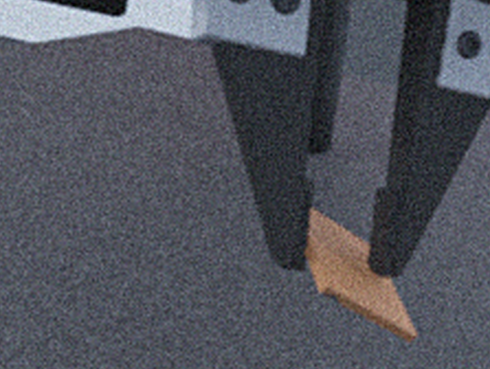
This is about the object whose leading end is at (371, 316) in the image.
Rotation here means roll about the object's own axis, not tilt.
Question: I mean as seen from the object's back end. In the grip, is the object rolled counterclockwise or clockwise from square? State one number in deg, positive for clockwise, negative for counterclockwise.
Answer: -26
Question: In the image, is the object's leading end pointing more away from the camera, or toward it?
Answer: toward
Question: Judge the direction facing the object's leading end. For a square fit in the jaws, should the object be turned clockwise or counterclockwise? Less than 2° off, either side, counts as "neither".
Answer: counterclockwise
